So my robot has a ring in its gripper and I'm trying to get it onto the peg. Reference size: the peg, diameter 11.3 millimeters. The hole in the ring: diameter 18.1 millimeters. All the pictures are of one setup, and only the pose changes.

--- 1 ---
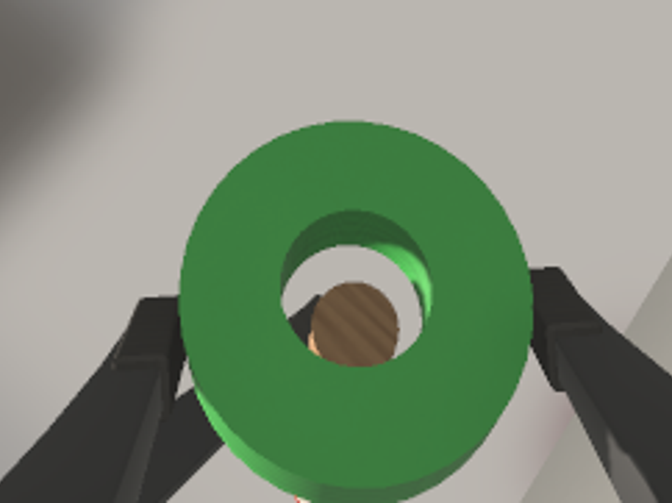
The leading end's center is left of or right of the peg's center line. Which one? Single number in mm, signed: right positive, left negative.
-0.8

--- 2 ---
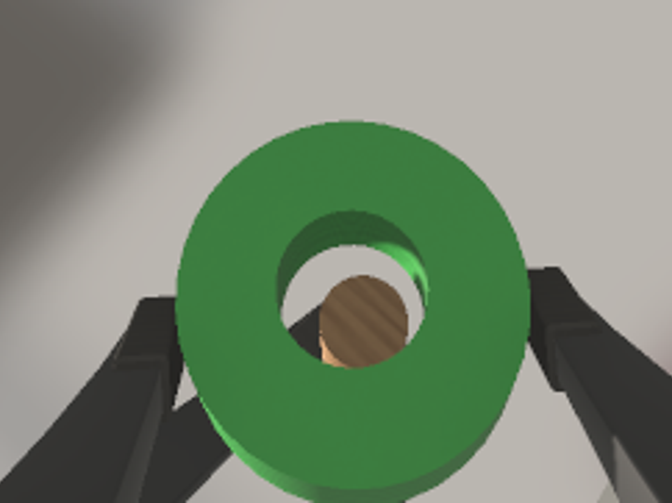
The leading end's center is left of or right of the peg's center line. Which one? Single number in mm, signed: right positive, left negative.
-1.4

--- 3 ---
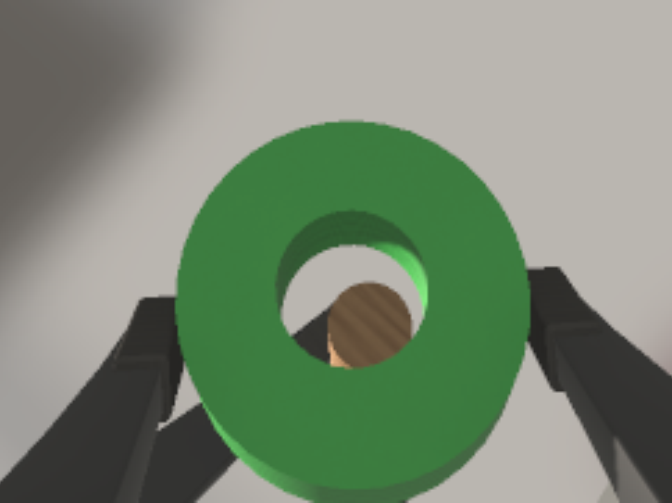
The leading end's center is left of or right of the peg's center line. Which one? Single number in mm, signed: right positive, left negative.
-2.2

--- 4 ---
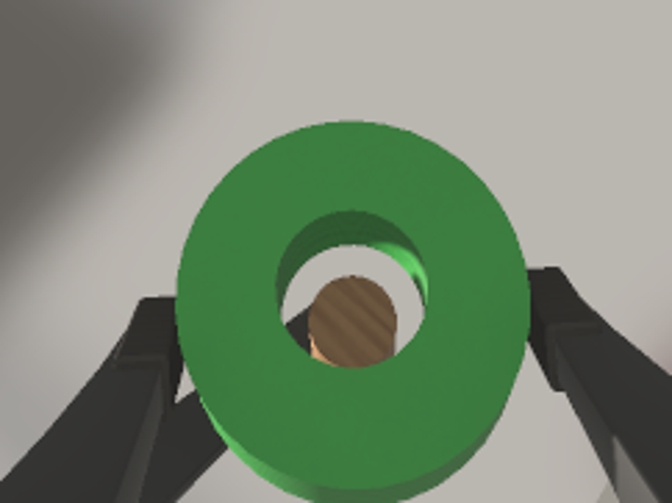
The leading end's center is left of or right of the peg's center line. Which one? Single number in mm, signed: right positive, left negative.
0.0

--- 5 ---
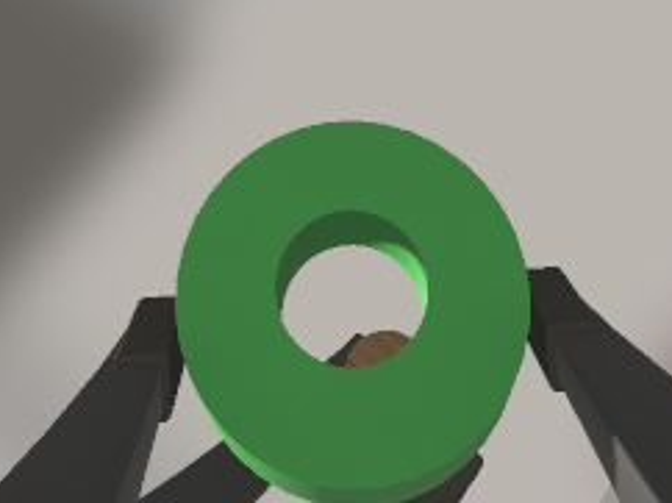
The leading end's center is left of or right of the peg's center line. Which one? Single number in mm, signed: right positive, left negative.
-4.3

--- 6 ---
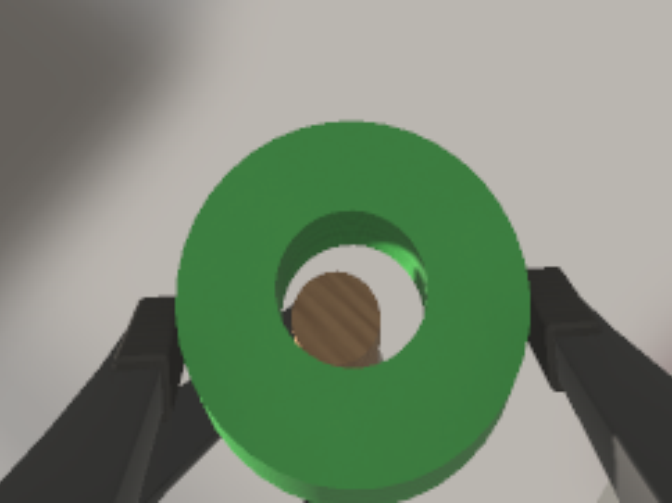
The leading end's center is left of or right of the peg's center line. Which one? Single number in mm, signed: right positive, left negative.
2.1

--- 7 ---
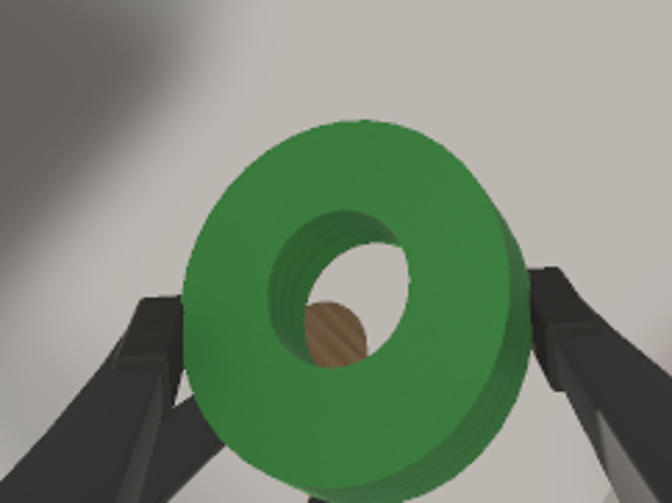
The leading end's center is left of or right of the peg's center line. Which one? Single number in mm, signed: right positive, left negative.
6.1

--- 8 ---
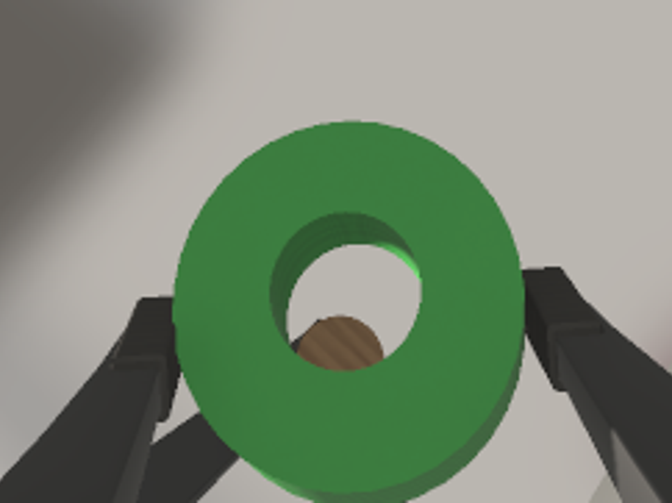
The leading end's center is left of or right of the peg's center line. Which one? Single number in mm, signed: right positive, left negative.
2.3
